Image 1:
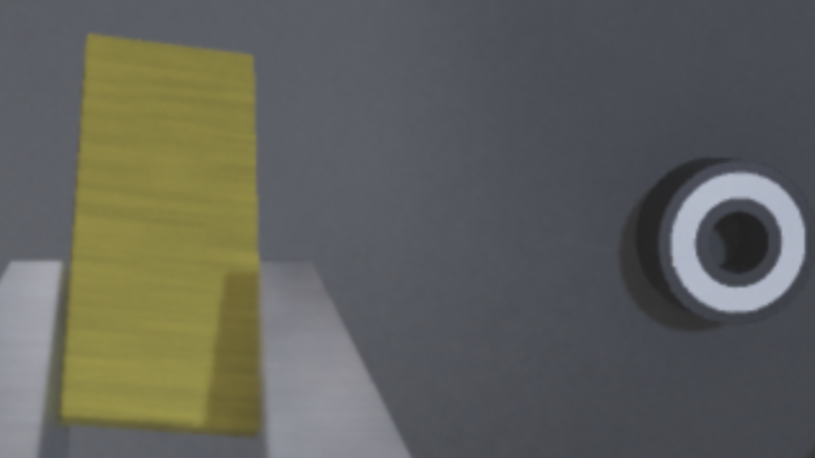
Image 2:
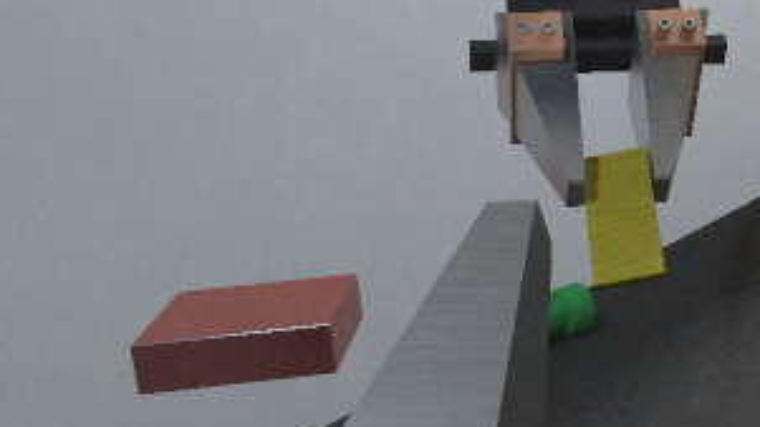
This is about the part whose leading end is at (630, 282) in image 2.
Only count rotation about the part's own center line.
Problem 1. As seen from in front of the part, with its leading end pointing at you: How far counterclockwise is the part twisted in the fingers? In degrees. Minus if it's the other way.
12
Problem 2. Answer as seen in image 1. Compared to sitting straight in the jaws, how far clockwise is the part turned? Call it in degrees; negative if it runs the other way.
12
